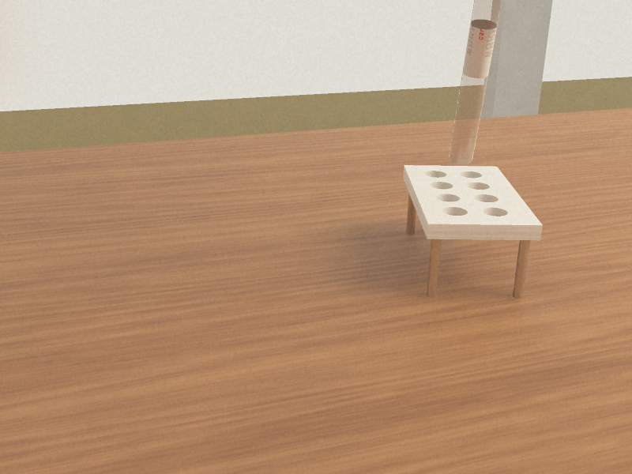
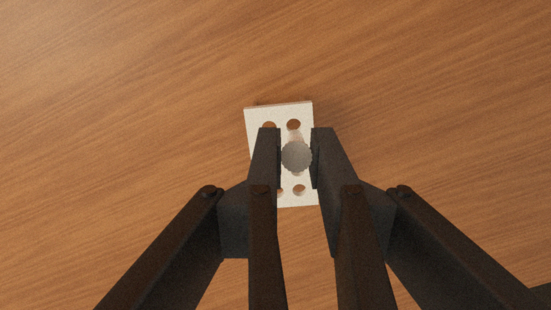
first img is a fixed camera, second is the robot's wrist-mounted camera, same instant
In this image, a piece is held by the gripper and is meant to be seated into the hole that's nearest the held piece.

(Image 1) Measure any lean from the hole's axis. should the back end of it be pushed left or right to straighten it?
left

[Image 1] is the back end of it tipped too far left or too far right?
right

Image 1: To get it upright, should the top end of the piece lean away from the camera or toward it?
away

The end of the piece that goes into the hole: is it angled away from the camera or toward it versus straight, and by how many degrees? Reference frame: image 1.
Away from the camera, 14°

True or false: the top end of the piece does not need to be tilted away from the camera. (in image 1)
False
